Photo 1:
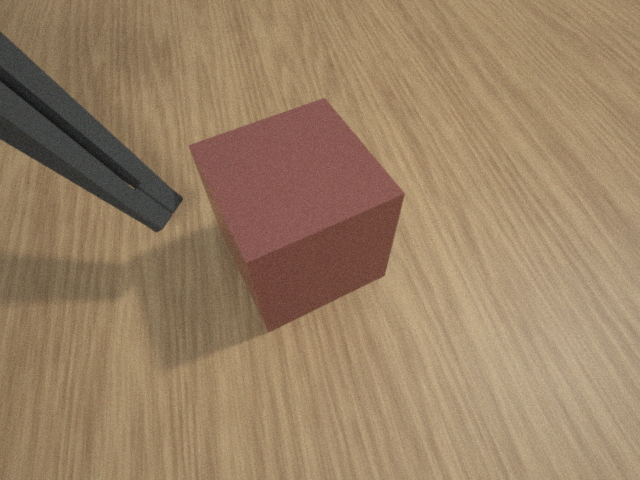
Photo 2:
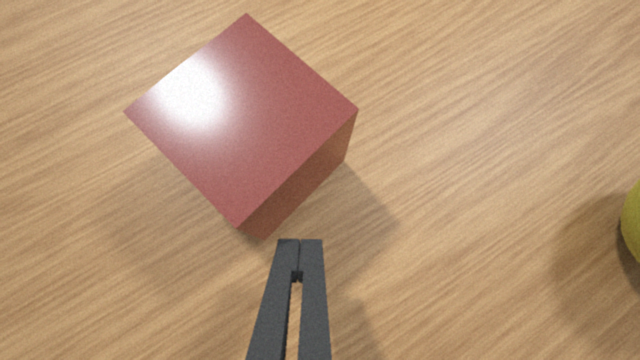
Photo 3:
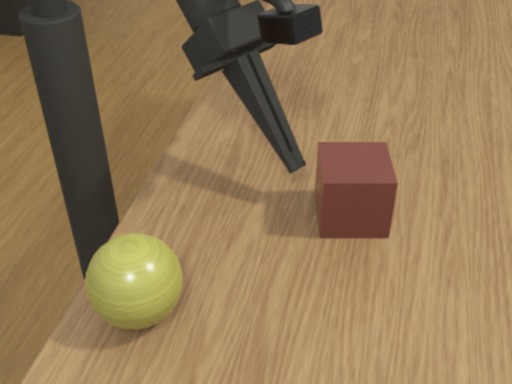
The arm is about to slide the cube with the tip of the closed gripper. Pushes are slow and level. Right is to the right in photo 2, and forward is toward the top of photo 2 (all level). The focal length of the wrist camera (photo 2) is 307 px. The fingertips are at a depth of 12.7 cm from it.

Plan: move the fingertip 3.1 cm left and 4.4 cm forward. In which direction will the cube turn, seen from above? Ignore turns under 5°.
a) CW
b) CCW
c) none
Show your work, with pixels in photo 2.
The push goes from (300, 244) to (233, 143).
In photo 2, it goes mostly up.
The center of mass is at (256, 141). Projected to the push's height, it's at (253, 133).
The push's line passes left of the center of mass.
Pushing up, left of the center of mass, turns it clockwise.
Answer: a

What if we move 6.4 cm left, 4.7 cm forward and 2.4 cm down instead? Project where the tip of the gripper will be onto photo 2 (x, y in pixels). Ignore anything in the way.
(182, 156)

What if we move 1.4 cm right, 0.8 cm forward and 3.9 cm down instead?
(329, 234)

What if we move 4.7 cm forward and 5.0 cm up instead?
(294, 73)

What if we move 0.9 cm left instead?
(277, 244)

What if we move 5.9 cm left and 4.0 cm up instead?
(86, 237)
